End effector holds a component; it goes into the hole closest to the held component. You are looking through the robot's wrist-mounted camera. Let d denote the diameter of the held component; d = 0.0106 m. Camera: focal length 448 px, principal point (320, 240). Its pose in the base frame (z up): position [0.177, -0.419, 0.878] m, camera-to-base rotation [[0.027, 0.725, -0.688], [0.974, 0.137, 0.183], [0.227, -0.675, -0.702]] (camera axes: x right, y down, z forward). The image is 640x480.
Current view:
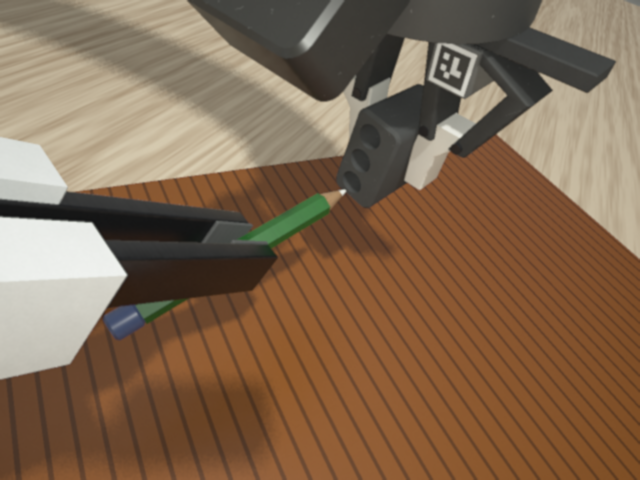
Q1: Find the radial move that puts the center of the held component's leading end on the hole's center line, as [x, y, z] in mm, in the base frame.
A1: [0.6, 0.1, 4.3]
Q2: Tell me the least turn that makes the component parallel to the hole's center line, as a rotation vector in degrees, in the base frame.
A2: [-5, -5, 5]
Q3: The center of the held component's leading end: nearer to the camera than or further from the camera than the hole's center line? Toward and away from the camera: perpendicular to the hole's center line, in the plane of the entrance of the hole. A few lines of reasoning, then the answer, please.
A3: Leading end at (345, 190), hole at (351, 182)
Gap along the axis ≈ 2.7 mm
Pushed straight in, it lands at (348, 188)
Its miss has a component of 5.7 px further from the camera
Scale that way ≈ 1.42 px/mm
Offset = 5.7 / 1.42 = 4.0 mm
So: Further
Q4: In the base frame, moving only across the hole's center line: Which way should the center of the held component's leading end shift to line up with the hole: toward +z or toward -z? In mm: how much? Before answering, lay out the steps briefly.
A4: Move toward the bottom of the picture ≈ -1.8 mm, along [0.59, 0.62, -0.51]
Move further from the camera ≈ -4.0 mm, along [-0.42, -0.31, -0.85]
z: -1.8 × -0.51 + -4.0 × -0.85 = 4.3 mm
So: 4.3 mm +z
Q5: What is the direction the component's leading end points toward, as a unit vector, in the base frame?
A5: [-0.62, 0.76, 0.21]
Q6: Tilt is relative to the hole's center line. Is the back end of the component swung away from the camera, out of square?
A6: Yes
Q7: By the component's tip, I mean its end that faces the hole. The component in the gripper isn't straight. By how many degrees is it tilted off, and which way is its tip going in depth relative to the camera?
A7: 9°, tip toward the camera
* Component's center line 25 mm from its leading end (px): (302, 215)
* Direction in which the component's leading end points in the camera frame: [0.77, -0.48, 0.42]
